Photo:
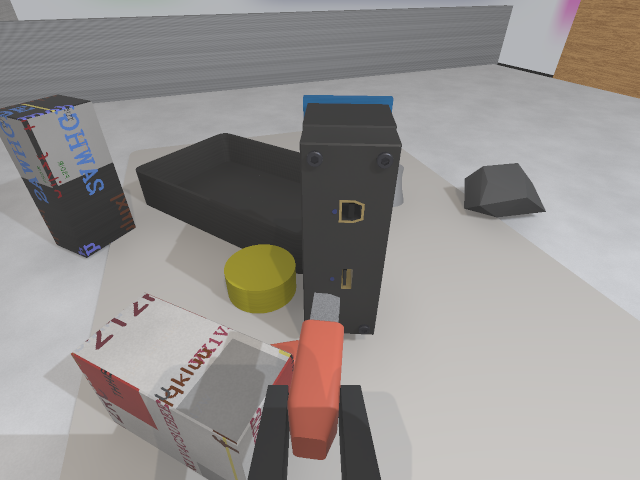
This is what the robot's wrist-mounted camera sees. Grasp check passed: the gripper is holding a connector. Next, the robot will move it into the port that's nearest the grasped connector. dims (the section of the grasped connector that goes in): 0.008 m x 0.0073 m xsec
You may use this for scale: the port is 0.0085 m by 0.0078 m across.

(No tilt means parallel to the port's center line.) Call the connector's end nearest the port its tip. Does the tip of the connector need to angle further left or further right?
Further left
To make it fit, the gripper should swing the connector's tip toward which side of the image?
Left
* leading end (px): [327, 303]
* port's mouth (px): [351, 211]
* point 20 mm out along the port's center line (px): [353, 241]
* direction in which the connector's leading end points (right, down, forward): [0.12, -0.58, 0.80]
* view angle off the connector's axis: 47 degrees
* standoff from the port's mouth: 50 mm
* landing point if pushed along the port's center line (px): [330, 211]
